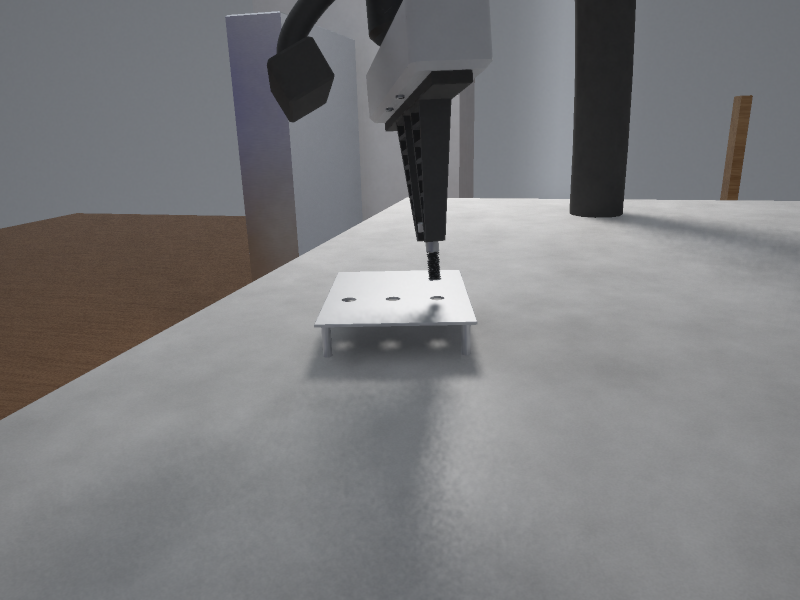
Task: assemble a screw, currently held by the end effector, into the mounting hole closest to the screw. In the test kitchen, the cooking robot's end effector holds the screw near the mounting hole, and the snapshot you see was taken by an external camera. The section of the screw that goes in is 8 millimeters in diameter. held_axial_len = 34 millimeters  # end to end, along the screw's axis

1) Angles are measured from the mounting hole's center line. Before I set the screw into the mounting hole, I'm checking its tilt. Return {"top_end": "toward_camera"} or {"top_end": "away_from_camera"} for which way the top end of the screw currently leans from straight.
{"top_end": "away_from_camera"}
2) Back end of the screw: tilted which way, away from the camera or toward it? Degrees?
Away from the camera, 9°
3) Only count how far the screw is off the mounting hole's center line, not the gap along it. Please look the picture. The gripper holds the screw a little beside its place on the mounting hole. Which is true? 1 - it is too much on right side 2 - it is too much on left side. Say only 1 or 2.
2
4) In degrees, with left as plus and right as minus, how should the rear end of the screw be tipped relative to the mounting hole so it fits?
-4°
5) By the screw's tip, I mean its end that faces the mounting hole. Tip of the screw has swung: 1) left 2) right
2
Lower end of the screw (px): [434, 279]
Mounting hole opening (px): [437, 298]
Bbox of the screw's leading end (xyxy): [428, 279, 441, 280]
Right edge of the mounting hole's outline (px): [444, 298]
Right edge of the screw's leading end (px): [441, 279]
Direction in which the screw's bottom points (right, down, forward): [0.08, 0.99, 0.14]
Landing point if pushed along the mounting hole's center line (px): [435, 298]
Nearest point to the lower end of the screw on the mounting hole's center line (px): [437, 279]
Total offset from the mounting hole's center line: 1.3 mm
